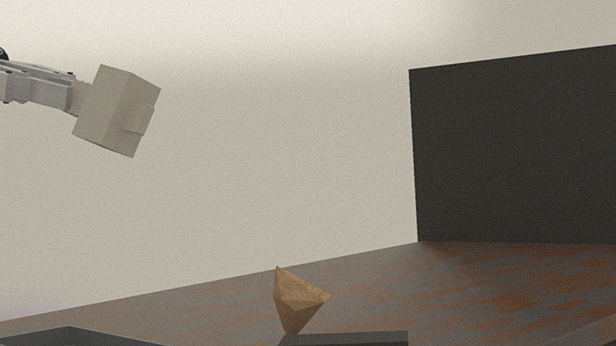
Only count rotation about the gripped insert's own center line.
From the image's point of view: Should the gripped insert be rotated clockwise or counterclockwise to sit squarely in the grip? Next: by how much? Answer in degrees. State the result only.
counterclockwise, 20°
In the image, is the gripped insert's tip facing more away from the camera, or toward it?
toward
